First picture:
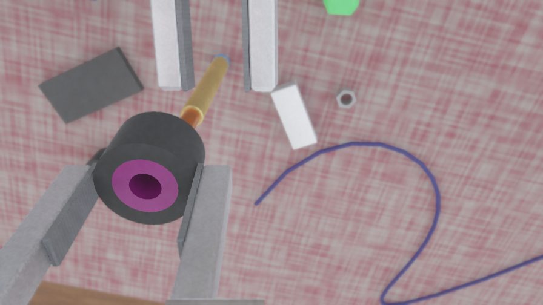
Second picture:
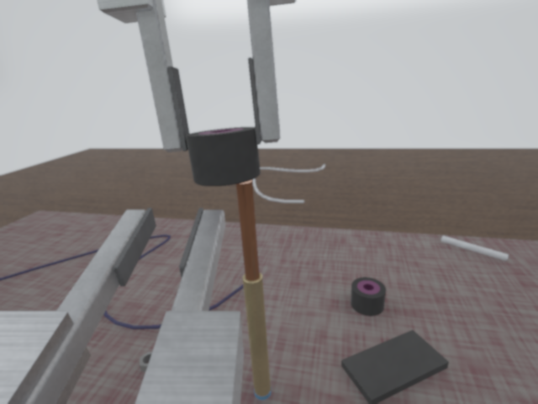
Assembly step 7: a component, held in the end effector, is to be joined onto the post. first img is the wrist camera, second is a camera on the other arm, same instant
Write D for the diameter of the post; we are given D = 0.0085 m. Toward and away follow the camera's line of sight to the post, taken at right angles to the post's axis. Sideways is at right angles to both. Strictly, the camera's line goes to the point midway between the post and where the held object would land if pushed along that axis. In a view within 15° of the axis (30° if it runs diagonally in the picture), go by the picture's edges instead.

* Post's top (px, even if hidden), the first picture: (157, 177)
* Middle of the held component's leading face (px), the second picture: (227, 177)
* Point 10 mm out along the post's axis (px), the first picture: (149, 192)

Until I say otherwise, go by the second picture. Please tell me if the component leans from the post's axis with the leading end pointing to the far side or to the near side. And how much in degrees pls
Near side, 4°

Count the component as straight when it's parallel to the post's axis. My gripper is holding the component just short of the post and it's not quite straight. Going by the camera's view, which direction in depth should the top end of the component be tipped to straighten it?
Toward the camera

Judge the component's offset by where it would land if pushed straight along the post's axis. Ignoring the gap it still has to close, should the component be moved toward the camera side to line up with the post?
No

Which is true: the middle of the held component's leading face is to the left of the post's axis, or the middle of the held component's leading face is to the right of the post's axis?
Left

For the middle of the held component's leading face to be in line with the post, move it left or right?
Right
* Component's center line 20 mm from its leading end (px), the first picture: (146, 185)
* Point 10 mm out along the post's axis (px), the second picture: (242, 161)
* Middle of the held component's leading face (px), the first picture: (161, 150)
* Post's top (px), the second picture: (244, 181)
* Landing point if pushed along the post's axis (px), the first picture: (166, 141)
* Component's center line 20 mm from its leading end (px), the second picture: (221, 132)

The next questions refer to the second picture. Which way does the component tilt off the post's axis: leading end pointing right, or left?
Right
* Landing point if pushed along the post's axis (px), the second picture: (229, 192)
